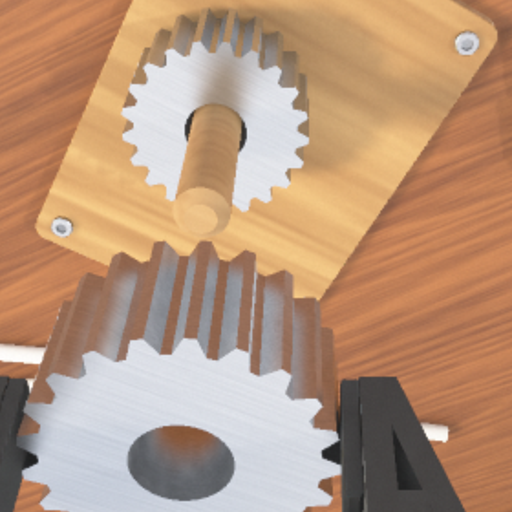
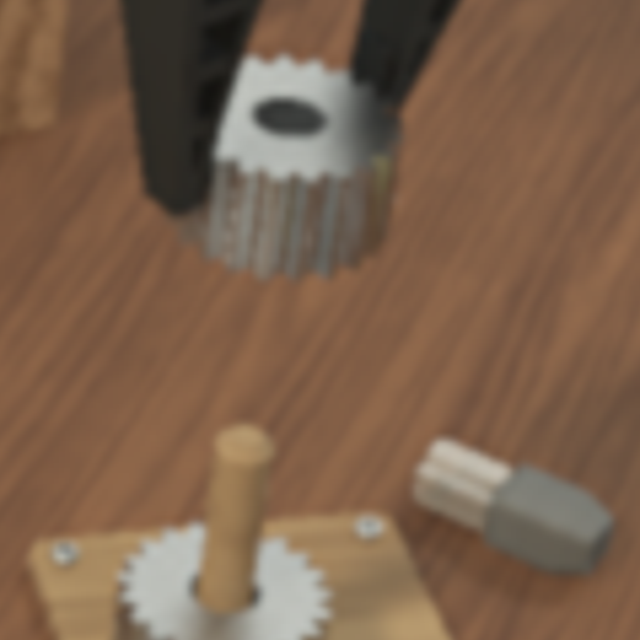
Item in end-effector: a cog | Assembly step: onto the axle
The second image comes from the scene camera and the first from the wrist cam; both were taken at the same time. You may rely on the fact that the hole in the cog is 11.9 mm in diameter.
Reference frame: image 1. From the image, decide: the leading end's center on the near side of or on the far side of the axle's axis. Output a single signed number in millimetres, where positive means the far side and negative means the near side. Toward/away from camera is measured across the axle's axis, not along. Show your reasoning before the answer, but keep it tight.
Image 1: leading end at (196, 359), axle at (200, 219)
Image 2: leading end at (275, 216), axle at (246, 436)
Let g be the gap along the axis, d the offset away from image 1's camera, and s the offset to the right in image 1
s ≈ 2.6 mm
In image 1 it looks 17.4 mm out along the axis: 0.52 g + 0.85 d - 0.01 s = 17.4
In image 2 it looks 34.4 mm out along the axis: 0.8 g - 0.47 d + 0.36 s = 34.4
Solving: g = 39.6 mm, d = -3.7 mm
=> -3.7
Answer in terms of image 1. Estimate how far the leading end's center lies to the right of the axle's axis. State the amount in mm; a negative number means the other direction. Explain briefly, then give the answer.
Leading end at (196, 359), axle at (200, 219)
Gap along the axis ≈ 39.6 mm
Pushed straight on, it lands at (219, 203)
Its miss has a component of 16.2 px right
Scale that way ≈ 6.25 px/mm
Offset = 16.2 / 6.25 = 2.6 mm
=> 2.6
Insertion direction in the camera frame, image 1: [-0.02, -0.61, 0.79]
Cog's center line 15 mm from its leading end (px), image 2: (286, 135)
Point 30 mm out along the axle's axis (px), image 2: (267, 283)
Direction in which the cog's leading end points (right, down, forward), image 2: [-0.09, 0.84, 0.53]
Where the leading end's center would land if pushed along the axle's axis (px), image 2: (247, 419)
